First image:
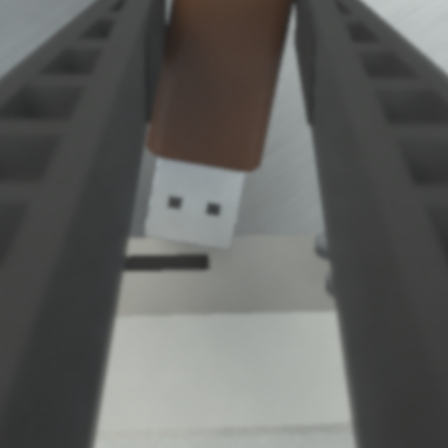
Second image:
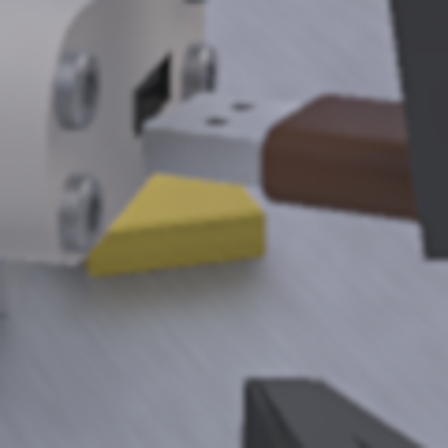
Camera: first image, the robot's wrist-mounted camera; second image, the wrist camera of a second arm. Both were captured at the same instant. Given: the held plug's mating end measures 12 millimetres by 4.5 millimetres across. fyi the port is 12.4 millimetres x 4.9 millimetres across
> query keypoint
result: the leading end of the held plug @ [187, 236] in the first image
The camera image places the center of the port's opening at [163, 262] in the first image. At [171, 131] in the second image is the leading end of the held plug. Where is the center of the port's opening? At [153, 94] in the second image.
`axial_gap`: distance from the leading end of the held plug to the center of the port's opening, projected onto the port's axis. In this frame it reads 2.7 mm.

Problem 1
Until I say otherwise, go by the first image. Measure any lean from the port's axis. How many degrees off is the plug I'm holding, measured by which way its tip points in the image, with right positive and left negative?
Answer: -10°
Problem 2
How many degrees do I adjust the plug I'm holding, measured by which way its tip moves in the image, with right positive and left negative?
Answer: 10°
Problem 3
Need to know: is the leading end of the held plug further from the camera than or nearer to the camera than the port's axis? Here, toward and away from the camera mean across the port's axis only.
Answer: Further
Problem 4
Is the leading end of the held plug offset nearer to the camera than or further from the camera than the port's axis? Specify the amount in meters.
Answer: Further, 0.0022 m
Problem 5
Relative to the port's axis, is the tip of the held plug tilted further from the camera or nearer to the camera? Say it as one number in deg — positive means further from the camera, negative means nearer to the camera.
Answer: 1
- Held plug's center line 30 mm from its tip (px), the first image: [227, 30]
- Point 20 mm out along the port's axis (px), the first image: [163, 123]
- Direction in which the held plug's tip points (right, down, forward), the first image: [-0.19, 0.96, 0.20]
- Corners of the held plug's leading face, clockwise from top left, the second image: [141, 124], [200, 91], [200, 138], [141, 173]
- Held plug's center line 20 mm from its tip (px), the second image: [379, 157]
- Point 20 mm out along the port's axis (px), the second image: [369, 109]
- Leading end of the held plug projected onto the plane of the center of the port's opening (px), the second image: [143, 129]
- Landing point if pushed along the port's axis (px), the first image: [187, 254]
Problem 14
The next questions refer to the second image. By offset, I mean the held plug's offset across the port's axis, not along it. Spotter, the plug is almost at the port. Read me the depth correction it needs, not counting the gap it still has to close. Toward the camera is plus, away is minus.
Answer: -2.3 mm
